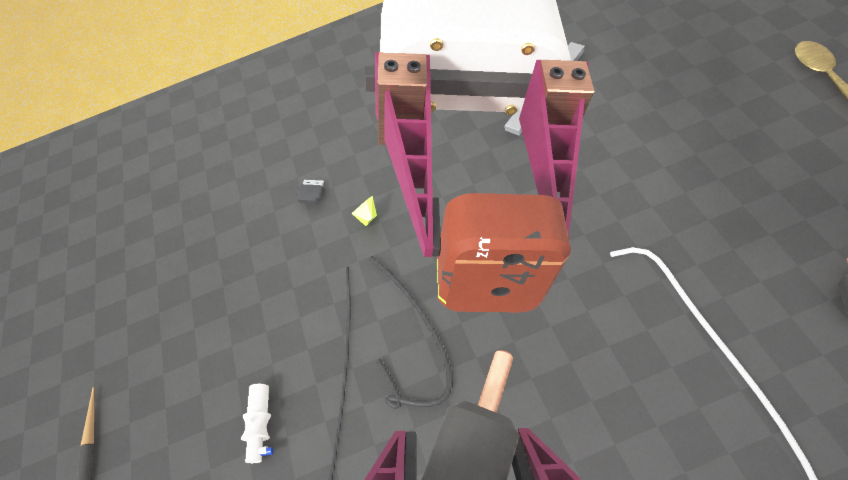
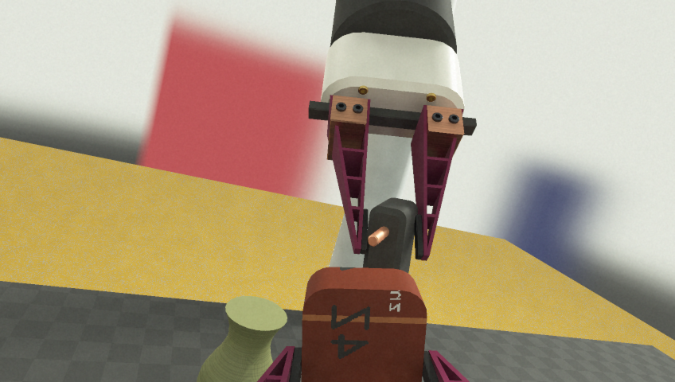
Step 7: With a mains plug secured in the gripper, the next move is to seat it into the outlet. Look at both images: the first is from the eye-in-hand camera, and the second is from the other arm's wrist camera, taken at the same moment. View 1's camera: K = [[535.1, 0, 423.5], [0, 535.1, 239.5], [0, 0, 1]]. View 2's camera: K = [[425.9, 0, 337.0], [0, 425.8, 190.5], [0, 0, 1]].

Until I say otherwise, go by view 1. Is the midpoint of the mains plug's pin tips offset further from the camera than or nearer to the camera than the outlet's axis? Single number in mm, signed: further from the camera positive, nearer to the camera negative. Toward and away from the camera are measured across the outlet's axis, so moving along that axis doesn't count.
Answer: -6
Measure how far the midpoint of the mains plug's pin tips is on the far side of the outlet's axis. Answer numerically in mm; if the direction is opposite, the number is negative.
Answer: -6
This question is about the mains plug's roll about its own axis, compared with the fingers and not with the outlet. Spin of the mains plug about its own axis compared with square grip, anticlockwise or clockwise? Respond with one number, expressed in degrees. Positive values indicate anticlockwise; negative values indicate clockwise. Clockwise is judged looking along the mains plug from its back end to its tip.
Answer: 0
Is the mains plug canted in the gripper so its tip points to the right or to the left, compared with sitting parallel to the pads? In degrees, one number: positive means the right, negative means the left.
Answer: +23
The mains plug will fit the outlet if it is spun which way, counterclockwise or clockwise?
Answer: clockwise
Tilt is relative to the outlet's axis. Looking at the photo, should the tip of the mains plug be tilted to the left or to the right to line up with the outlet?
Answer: To the left.
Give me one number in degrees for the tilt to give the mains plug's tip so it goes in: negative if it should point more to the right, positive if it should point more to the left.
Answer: +22°
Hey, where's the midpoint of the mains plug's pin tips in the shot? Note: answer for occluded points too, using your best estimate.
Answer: (500,366)
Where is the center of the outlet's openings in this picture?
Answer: (506,276)
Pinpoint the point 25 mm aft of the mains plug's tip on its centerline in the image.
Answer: (467,466)
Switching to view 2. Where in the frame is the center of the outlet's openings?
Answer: (357,313)
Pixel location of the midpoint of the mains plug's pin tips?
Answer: (369,264)
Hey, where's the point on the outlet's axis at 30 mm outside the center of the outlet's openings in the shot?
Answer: (354,275)
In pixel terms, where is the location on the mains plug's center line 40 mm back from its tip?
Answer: (396,239)
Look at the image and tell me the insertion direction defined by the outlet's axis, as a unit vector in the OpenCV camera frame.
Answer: [0.00, 0.22, -0.98]
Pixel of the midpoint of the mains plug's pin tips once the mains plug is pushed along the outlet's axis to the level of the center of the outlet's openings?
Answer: (376,300)
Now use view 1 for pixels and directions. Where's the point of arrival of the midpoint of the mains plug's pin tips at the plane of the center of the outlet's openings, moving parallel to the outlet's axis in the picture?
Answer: (490,267)
